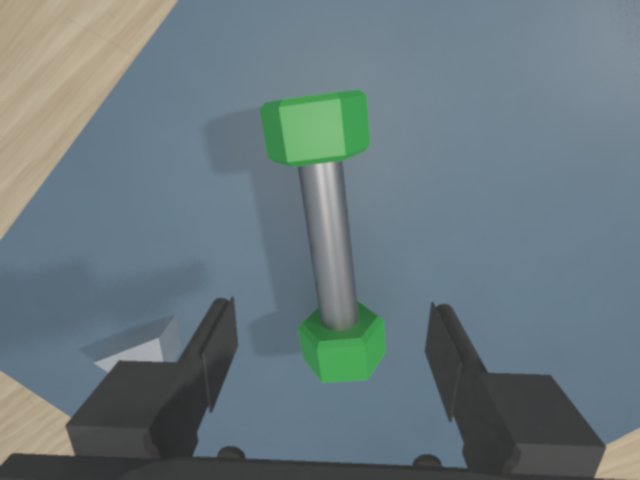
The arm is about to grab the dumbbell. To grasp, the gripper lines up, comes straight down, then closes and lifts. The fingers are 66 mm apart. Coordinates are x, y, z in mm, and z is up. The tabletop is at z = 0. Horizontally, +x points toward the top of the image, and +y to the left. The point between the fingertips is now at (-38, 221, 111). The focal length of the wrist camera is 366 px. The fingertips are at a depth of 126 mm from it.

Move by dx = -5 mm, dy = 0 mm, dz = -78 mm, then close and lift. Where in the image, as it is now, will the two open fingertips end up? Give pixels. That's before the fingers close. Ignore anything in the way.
(272, 248) and (392, 251)

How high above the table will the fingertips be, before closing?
32 mm

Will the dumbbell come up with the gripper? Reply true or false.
false
